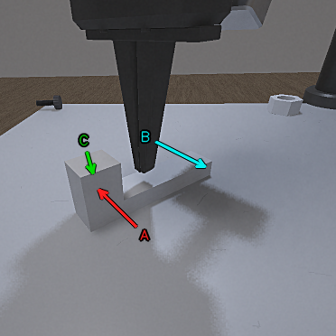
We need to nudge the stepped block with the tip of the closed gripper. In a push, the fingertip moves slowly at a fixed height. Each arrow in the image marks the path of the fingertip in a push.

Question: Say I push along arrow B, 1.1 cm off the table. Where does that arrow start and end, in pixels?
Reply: From (156, 142) to (204, 166)

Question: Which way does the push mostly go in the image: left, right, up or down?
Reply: right

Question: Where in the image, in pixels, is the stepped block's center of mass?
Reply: (133, 183)

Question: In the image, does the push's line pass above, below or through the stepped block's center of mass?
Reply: Above it

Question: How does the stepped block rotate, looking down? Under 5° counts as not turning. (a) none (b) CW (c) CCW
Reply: b
